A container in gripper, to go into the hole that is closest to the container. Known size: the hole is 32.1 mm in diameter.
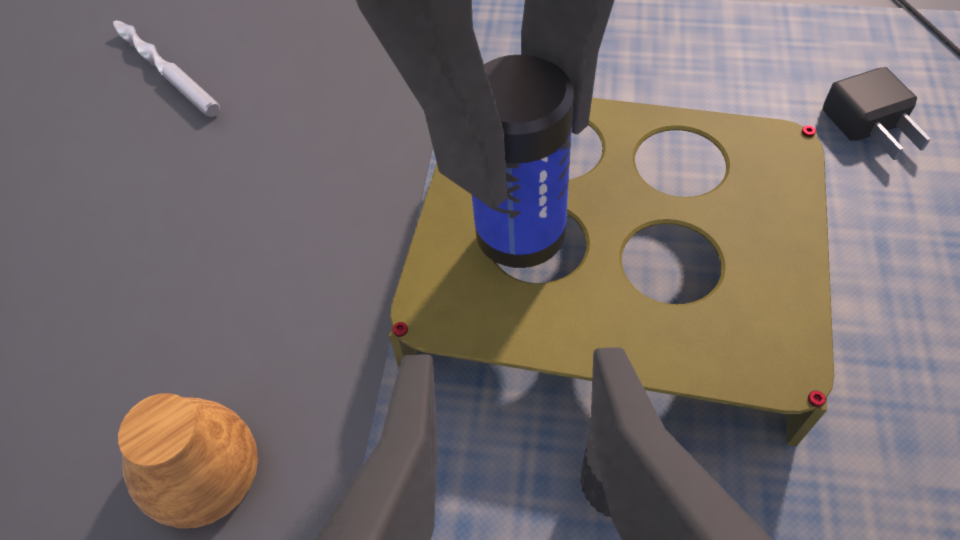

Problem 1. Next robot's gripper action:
Shift the container 0.0060 m right and 0.0013 m away from the camera. Then guide it straight in.

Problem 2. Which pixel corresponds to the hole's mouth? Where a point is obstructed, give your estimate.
(538,241)

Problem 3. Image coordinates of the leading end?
(520,234)

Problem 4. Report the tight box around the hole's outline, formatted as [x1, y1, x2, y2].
[490, 203, 586, 281]

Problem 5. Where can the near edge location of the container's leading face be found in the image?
(519,266)

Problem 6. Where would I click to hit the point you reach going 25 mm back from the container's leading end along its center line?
(519,185)

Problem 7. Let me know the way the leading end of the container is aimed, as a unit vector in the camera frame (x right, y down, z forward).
[0.06, 0.55, 0.83]

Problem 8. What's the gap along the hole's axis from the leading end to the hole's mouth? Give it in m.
0.0056 m

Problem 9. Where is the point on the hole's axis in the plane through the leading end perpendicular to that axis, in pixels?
(538,231)

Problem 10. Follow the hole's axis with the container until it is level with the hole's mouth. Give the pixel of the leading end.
(520,244)
